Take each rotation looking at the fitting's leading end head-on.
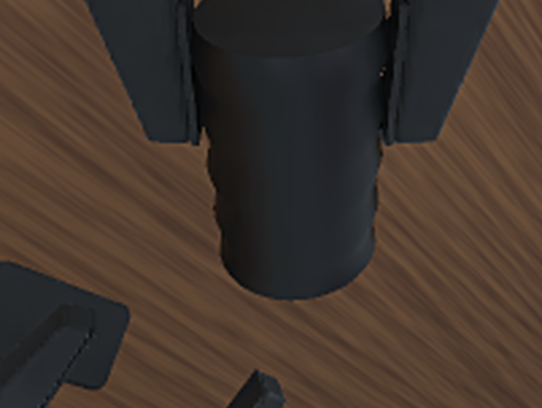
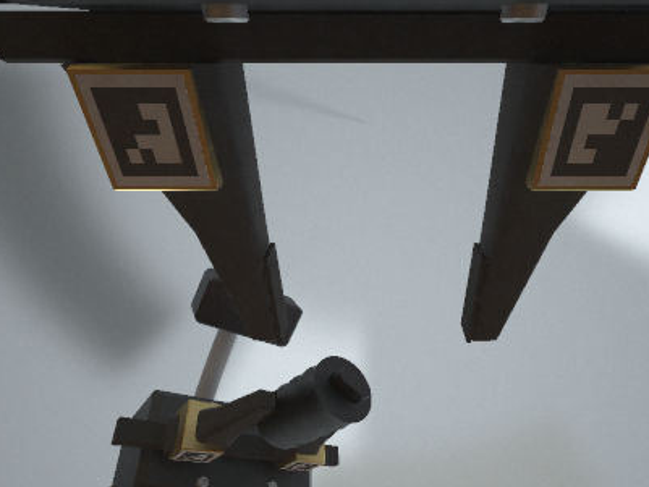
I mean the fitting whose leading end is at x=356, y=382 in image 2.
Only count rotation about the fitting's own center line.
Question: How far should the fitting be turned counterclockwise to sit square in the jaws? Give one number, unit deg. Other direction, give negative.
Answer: 25.7
